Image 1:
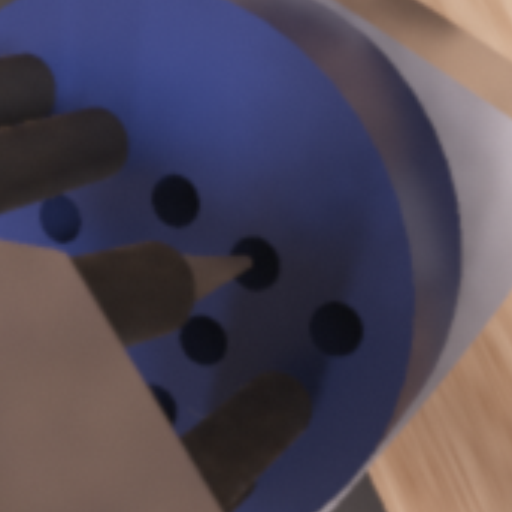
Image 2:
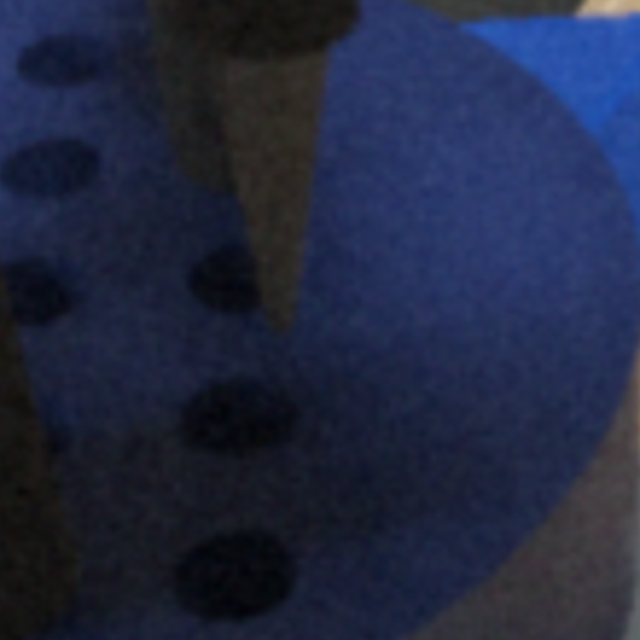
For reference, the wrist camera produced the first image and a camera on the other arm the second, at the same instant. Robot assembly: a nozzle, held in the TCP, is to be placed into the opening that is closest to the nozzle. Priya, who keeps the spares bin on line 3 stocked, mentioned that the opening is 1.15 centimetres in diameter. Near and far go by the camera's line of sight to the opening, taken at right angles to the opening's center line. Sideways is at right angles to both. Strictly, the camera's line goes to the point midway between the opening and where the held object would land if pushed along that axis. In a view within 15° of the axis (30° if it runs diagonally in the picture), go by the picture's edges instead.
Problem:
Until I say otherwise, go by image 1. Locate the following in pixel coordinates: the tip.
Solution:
(246, 262)

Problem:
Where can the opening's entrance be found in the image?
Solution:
(254, 263)

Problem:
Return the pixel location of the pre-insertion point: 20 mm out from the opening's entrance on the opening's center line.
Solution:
(208, 292)

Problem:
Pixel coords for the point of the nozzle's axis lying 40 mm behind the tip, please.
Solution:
(123, 296)

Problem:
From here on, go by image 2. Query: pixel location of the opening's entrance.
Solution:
(239, 416)

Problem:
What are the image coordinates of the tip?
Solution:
(282, 327)

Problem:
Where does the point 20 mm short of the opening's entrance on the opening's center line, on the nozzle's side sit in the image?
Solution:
(211, 253)

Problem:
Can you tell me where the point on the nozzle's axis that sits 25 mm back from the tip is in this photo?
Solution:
(270, 82)

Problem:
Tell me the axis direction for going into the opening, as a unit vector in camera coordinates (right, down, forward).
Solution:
[-0.03, 0.69, 0.73]

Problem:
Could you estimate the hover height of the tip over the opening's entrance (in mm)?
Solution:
11.8 mm

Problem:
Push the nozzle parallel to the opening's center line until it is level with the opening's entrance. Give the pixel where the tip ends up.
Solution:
(295, 420)

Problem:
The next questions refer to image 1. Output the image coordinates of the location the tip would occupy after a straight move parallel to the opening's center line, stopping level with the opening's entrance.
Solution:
(271, 246)

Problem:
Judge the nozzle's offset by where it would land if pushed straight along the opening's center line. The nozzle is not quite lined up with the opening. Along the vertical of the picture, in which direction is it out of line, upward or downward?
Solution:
Upward

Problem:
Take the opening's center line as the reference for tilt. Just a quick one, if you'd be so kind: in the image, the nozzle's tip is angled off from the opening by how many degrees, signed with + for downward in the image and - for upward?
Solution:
+8°

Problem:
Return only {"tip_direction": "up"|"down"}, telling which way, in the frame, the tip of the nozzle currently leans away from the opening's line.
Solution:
{"tip_direction": "down"}

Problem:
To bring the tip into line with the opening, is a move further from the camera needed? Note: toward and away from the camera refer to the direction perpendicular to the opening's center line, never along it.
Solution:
Yes

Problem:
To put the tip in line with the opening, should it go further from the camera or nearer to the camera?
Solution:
Further
